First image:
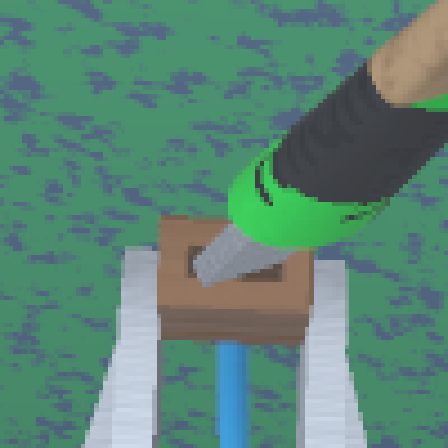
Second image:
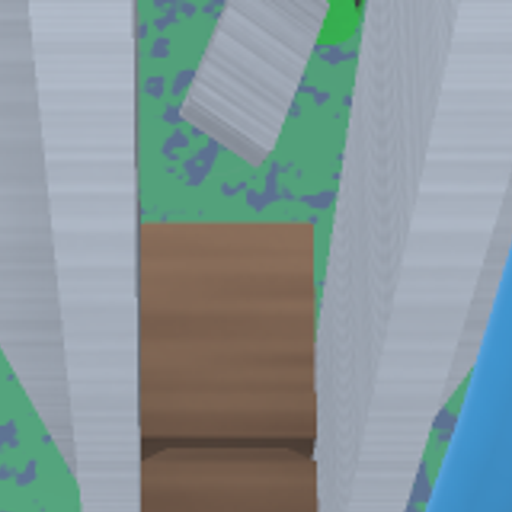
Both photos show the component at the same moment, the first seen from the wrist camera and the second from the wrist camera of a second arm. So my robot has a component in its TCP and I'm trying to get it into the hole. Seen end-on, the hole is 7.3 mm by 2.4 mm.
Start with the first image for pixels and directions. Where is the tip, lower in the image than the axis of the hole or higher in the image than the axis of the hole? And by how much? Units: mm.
lower, 1.3 mm
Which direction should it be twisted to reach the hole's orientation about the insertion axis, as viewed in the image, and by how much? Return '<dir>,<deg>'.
clockwise,24
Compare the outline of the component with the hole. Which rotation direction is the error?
Counterclockwise
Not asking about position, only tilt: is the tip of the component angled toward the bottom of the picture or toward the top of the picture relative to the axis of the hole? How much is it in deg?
down, 11°
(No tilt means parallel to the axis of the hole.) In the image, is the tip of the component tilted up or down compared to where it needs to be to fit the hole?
down
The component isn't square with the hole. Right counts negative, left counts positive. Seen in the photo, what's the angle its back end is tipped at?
-19°
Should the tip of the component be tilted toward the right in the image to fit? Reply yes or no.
yes
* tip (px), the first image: (236, 263)
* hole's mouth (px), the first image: (236, 263)
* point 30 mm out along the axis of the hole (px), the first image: (240, 191)
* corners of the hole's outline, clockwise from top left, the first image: (189, 245), (284, 250), (283, 280), (188, 275)
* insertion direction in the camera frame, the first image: [-0.19, 0.08, 0.98]
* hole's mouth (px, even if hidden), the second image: (225, 247)
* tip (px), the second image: (224, 134)
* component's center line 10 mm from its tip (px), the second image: (265, 34)
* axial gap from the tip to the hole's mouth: 7.9 mm
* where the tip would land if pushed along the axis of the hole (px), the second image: (225, 237)
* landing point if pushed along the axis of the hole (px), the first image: (235, 279)
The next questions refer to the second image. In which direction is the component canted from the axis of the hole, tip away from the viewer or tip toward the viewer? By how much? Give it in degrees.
toward, 13°
